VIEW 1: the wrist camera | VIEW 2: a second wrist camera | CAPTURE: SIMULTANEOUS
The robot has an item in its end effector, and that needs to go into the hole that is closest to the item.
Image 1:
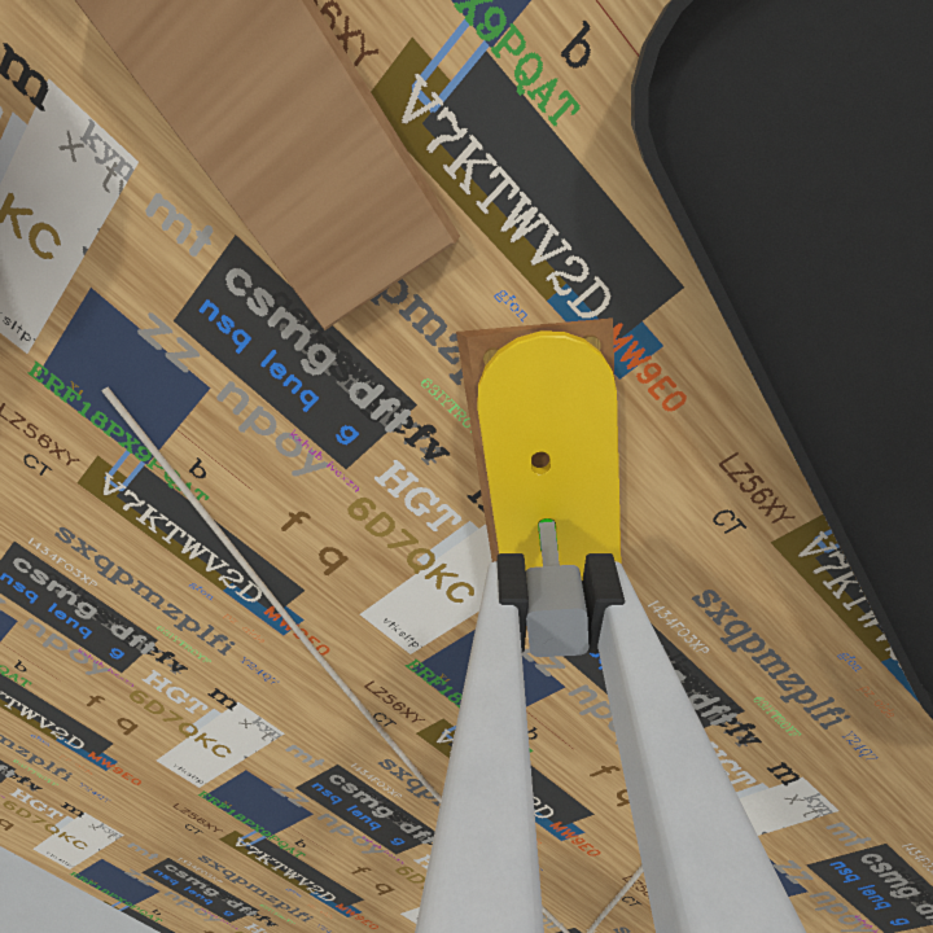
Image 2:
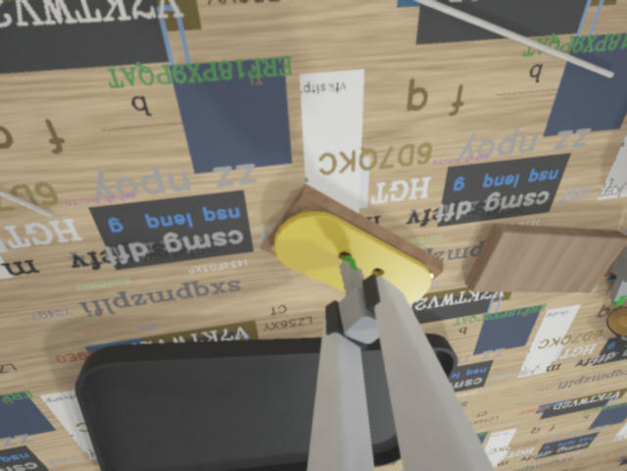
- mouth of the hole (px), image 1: (547, 528)
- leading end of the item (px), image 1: (546, 527)
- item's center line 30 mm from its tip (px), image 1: (554, 604)
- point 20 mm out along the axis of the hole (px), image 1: (554, 575)
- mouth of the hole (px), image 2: (345, 256)
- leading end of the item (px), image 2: (348, 260)
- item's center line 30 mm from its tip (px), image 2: (362, 311)
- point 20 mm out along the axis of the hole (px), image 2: (352, 289)
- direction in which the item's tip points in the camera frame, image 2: [-0.11, -0.63, 0.77]
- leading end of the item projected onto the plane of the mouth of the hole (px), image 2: (347, 257)
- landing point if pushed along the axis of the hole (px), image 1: (546, 523)
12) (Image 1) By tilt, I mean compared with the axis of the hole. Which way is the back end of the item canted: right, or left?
It's canted left.
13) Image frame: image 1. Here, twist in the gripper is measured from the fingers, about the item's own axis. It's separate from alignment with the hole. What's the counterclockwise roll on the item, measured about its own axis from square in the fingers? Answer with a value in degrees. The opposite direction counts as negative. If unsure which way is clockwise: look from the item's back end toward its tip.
+7
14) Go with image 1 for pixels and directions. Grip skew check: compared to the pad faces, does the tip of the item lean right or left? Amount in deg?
right, 3°
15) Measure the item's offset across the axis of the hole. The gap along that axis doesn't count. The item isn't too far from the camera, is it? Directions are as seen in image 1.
No, it isn't.
